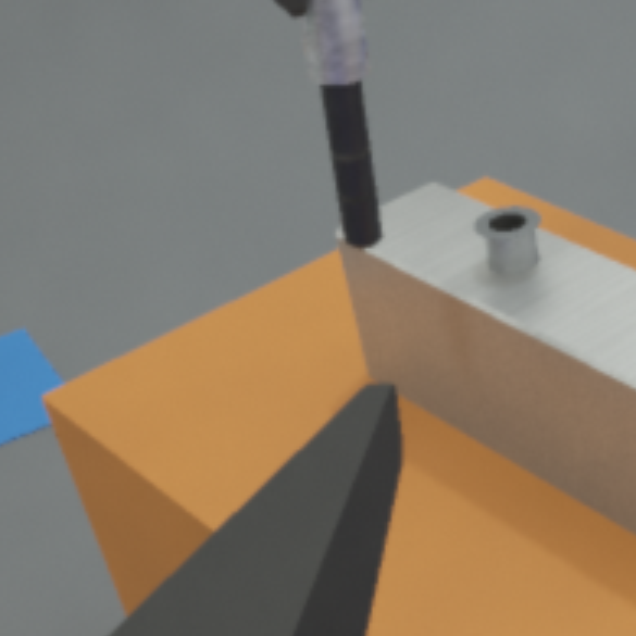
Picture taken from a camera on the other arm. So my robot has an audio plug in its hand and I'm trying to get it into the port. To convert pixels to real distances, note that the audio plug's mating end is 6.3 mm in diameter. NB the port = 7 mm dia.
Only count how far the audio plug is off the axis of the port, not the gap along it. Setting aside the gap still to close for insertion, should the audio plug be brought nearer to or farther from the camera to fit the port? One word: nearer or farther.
farther

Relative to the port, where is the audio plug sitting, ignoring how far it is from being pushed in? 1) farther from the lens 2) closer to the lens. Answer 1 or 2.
2

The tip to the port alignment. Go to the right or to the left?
right
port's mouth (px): [507, 222]
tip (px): [364, 242]
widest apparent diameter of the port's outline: 39 px
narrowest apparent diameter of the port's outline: 18 px
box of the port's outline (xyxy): [488, 213, 526, 232]
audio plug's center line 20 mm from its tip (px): [347, 132]
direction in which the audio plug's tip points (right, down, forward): [0.01, 0.83, 0.56]
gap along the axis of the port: 9 mm
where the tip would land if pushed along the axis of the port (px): [374, 290]
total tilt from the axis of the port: 3°
